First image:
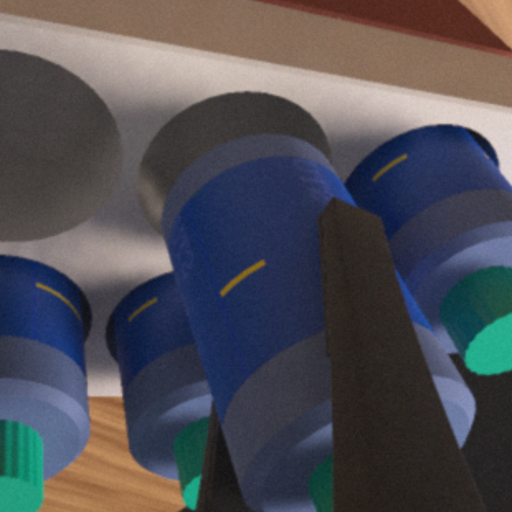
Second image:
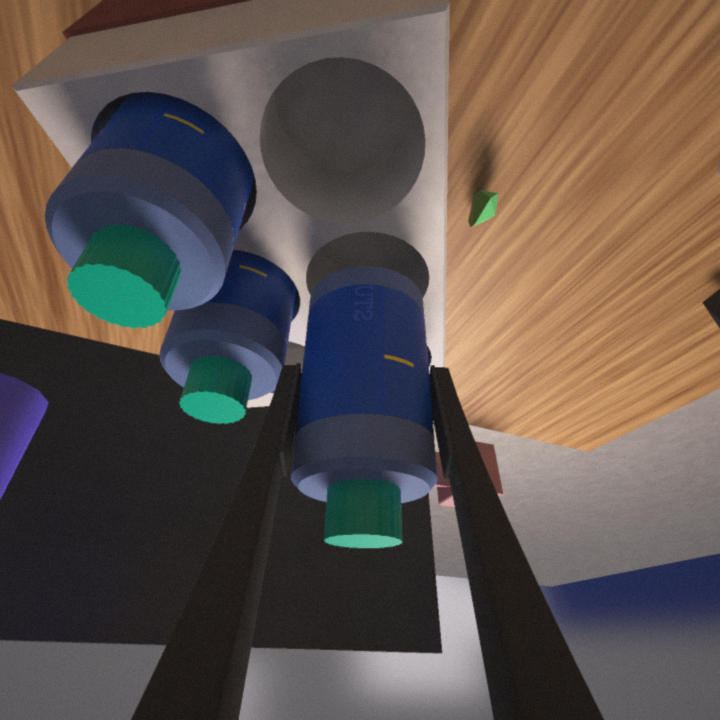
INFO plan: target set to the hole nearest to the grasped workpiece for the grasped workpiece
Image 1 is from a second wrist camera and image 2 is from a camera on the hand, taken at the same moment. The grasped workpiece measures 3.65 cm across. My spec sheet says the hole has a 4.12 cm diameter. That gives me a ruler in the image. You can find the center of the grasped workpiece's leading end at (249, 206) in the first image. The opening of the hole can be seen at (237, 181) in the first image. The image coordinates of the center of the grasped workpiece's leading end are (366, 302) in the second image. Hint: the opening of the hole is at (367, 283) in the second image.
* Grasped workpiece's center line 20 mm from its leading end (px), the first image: (279, 274)
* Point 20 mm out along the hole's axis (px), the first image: (259, 242)
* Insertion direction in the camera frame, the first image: [-0.25, -0.68, 0.69]
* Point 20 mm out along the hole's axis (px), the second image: (367, 328)
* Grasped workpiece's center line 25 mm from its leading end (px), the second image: (365, 367)
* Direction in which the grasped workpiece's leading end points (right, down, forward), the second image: [0.02, -0.84, 0.54]
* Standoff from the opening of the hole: 7.8 mm
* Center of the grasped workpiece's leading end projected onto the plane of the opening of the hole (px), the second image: (366, 285)
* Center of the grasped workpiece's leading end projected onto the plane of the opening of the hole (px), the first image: (240, 183)
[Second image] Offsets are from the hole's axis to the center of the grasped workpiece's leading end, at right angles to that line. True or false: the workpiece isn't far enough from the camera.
False
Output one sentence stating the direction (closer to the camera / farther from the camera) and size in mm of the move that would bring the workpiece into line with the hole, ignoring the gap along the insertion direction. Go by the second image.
Move it 1.0 mm closer to the camera.
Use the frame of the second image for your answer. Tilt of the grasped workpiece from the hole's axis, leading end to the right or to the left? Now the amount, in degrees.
0.4 degrees right
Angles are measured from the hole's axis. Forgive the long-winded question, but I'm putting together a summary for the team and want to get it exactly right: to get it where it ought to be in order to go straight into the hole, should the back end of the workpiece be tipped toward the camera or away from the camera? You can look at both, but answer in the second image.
Toward
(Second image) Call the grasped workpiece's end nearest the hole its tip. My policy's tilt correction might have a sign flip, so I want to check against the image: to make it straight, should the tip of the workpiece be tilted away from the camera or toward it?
The tip should be tilted away from the camera.
